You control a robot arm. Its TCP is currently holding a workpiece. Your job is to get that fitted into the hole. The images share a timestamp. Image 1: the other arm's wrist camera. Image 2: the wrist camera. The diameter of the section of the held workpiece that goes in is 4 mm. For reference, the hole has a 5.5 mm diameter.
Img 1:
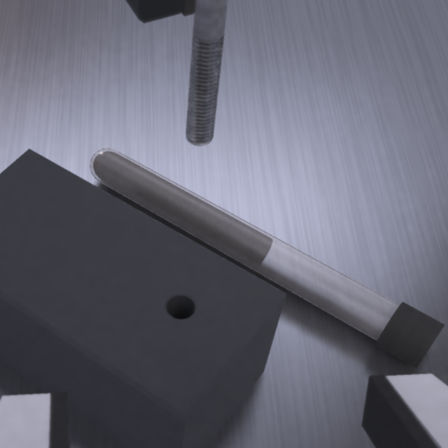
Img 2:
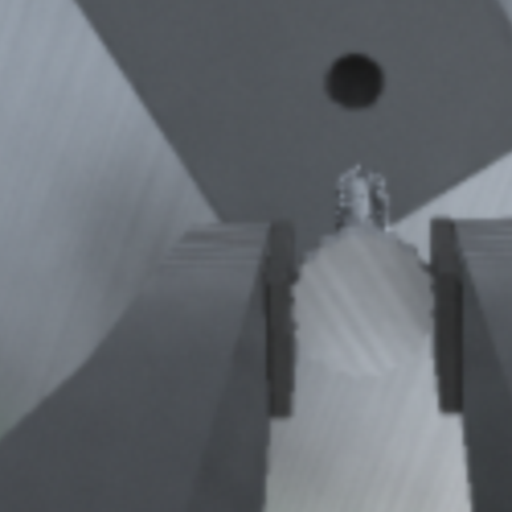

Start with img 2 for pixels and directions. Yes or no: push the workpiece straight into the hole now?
Yes. It's lined up and straight, so push it straight in.
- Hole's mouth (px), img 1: (180, 306)
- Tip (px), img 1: (199, 136)
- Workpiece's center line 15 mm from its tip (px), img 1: (207, 47)
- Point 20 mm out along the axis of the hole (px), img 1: (186, 240)
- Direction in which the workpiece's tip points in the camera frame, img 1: [0.03, 0.56, 0.83]
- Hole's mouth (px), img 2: (354, 82)
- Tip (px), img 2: (361, 190)
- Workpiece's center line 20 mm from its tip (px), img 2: (362, 257)
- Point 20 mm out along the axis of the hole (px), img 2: (355, 124)
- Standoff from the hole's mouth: 43 mm
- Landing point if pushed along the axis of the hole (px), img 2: (359, 86)
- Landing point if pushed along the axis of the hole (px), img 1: (183, 307)
